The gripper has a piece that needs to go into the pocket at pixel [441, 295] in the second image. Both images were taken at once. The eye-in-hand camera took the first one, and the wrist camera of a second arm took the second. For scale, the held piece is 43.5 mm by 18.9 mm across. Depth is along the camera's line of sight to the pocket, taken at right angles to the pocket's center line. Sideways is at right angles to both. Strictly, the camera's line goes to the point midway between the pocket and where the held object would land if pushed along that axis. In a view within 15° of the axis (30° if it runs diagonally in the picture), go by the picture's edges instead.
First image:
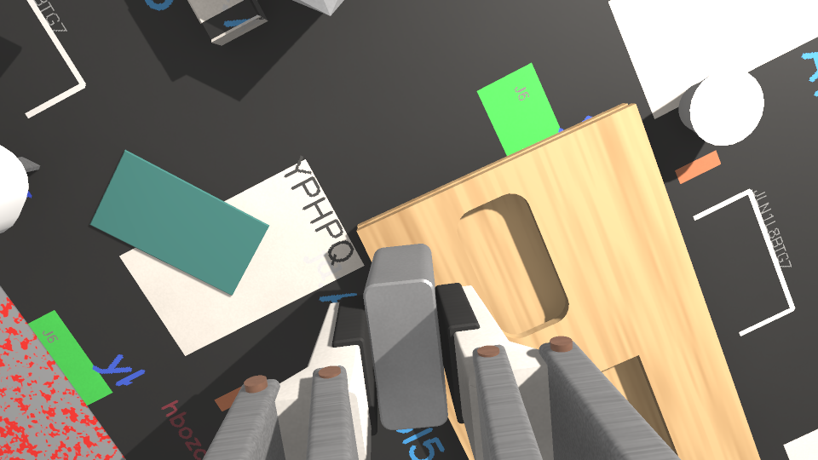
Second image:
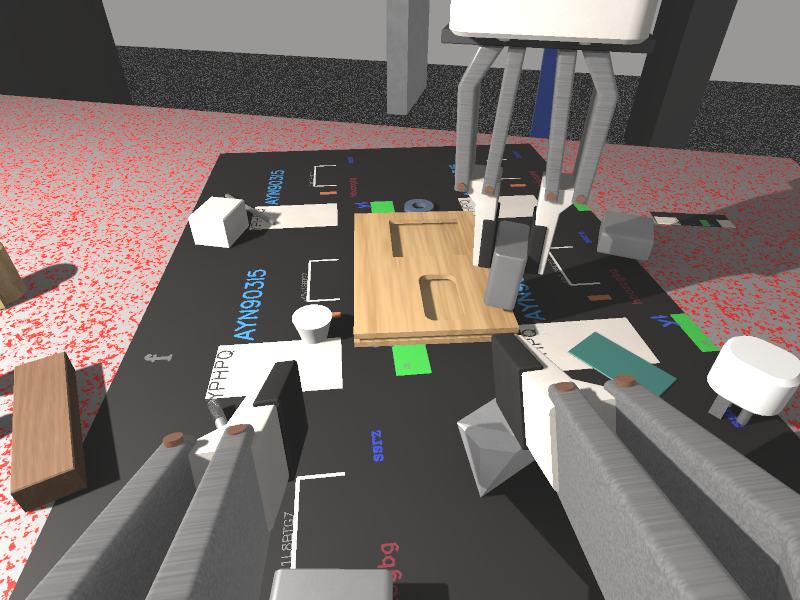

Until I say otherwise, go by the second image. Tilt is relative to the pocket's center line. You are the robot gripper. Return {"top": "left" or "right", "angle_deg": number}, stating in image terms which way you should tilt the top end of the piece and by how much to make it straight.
{"top": "left", "angle_deg": 4}
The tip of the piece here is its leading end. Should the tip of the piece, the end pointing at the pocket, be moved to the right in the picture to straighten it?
Yes
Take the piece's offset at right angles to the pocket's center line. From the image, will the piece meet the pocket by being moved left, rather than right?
Yes
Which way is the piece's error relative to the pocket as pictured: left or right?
Right
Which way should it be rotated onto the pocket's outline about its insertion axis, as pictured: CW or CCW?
CCW
